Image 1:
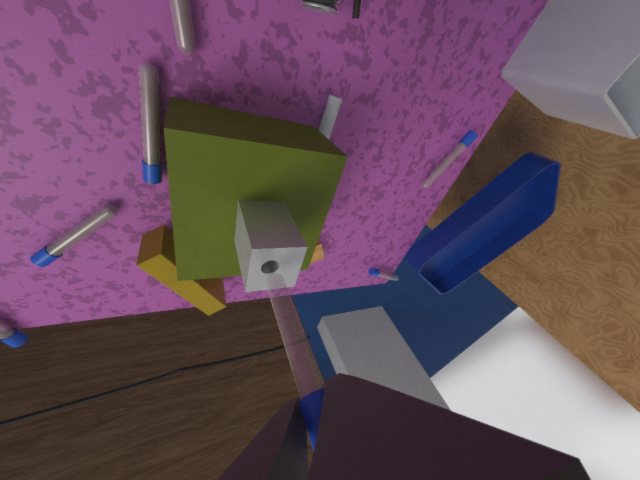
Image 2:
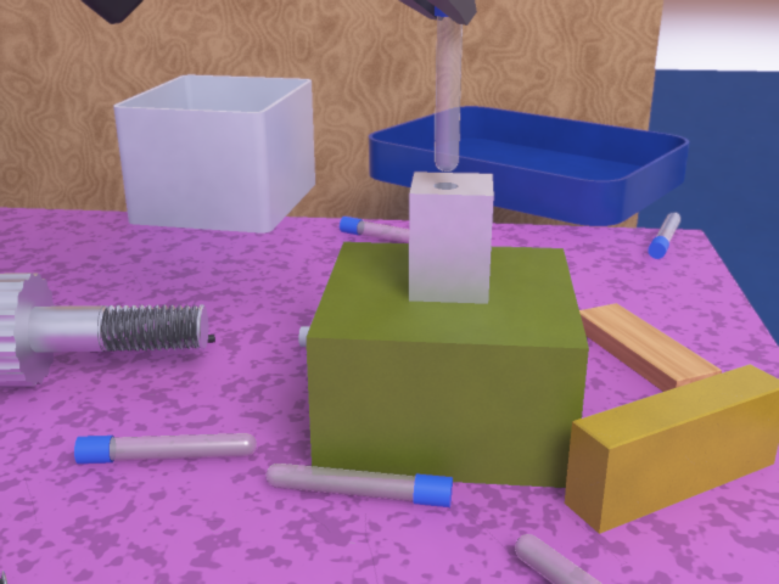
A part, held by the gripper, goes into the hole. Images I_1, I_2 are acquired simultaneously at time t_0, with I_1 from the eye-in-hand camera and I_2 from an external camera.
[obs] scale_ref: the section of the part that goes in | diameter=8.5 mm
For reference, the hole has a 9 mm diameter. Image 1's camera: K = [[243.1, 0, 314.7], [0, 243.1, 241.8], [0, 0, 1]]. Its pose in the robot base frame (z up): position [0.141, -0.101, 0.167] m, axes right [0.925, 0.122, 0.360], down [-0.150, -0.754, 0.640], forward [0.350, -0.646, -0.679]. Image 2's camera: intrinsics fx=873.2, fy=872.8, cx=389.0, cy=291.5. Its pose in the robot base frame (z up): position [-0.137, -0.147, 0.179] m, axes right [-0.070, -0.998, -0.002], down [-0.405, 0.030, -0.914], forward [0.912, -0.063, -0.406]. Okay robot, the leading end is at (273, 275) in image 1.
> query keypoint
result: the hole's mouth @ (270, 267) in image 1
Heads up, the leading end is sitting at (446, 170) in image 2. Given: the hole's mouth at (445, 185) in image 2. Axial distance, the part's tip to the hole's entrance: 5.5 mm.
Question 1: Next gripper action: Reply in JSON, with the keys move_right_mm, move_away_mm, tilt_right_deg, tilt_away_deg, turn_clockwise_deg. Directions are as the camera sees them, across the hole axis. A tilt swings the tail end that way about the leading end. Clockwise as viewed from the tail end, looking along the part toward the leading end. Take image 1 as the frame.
{"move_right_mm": -0.1, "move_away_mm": -0.1, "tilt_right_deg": 0, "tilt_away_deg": 0, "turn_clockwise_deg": 0}
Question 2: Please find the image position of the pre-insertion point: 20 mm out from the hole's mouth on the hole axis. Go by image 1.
(281, 300)
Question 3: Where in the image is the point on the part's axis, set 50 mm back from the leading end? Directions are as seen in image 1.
(311, 387)
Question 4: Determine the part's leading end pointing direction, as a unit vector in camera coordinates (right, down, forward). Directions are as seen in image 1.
[-0.37, -0.64, 0.68]
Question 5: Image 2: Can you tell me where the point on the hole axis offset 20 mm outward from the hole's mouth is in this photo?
(447, 130)
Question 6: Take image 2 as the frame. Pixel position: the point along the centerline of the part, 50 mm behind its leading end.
(449, 23)
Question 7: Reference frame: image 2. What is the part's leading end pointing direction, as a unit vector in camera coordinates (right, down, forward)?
[0.00, 0.92, 0.40]
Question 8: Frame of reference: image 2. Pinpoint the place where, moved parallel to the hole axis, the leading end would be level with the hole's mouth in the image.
(445, 185)
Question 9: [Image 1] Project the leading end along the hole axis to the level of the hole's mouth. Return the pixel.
(270, 267)
